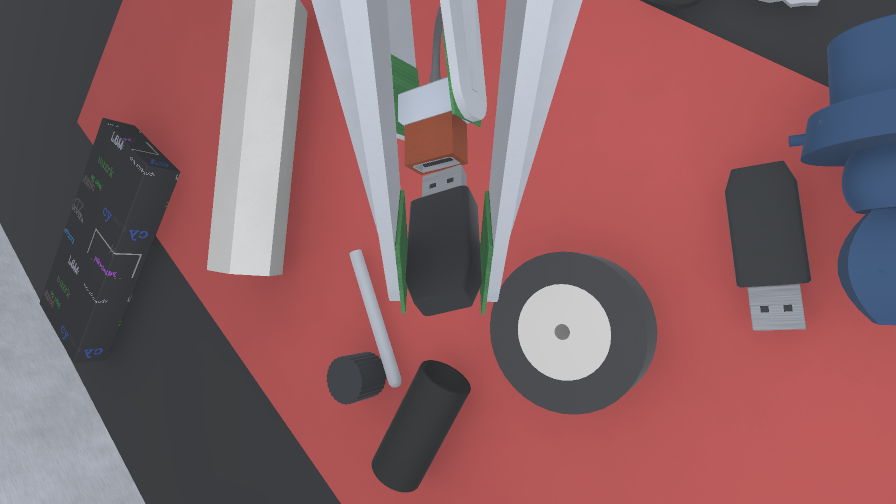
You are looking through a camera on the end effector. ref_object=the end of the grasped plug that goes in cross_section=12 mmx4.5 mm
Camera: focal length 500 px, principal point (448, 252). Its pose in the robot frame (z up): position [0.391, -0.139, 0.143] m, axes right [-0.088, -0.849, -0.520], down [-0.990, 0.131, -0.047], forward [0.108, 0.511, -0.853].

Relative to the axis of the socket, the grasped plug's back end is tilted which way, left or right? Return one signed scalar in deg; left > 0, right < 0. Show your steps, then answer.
Tip at (444, 175)
30 mm back along its center line: (443, 254)
If it were straight, that would be at (445, 277)
The difference has a component of 2.2 px left
At about 3.8 px/mm, that's 2.2 / 3.8 = 0.6 mm
Its back end leans asin(0.6 / 30) = 1° that way, so its tip points right
=> 1
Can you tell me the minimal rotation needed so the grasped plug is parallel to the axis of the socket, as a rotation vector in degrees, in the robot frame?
[-2, -24, -14]
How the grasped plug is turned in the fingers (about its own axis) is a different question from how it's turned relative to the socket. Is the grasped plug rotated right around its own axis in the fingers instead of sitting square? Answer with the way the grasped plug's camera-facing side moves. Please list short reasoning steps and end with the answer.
Across its tip, its midline runs from (425, 181) to (463, 169)
Square in the fingers, that would run from (423, 175) to (465, 175)
So it's rolled about 23° left
=> No
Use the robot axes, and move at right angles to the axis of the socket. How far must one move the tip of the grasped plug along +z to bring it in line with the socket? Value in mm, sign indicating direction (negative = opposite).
0.0
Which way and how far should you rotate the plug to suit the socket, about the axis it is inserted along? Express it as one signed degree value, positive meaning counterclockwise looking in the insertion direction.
+9°
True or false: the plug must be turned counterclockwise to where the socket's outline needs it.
True
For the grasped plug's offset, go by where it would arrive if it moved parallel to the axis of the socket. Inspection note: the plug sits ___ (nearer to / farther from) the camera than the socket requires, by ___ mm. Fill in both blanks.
Nearer to, 1.6 mm
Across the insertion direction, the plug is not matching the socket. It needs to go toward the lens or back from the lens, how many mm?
Back from the lens, 1.6 mm.
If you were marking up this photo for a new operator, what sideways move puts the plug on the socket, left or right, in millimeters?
Left, 2.4 mm
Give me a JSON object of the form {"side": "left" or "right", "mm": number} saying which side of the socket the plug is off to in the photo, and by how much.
{"side": "right", "mm": 2.4}
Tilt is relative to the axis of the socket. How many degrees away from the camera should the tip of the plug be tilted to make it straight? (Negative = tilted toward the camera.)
-28°
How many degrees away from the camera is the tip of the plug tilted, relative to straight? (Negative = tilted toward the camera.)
28°
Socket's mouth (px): (436, 164)
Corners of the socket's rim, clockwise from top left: (413, 166), (450, 157), (458, 163), (423, 171)
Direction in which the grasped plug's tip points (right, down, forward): [0.00, -0.76, 0.66]
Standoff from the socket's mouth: 4.0 mm
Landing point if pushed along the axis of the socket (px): (444, 162)
